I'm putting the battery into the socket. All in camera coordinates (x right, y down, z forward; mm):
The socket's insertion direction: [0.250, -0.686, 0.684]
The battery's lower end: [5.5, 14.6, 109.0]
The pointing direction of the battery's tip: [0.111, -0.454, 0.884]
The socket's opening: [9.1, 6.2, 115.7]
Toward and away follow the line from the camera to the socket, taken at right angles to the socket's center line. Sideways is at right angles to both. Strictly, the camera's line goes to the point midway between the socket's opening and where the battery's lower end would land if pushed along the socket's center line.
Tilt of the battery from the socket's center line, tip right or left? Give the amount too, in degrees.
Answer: Left, 5°

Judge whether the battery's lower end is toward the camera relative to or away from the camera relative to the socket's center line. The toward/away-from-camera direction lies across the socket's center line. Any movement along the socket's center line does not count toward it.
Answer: Away

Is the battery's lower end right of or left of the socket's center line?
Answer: Left

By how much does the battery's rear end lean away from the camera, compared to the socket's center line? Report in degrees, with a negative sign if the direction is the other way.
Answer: -19
